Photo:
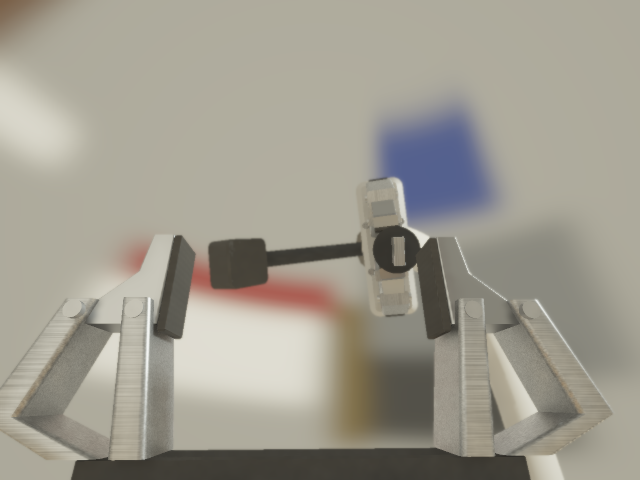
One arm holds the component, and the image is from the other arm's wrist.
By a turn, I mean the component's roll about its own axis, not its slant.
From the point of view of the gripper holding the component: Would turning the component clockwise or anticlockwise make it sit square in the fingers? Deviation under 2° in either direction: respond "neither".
clockwise

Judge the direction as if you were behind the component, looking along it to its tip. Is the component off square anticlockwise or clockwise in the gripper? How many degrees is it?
5° anticlockwise

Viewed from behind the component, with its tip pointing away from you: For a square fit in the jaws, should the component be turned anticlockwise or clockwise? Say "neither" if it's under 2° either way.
clockwise
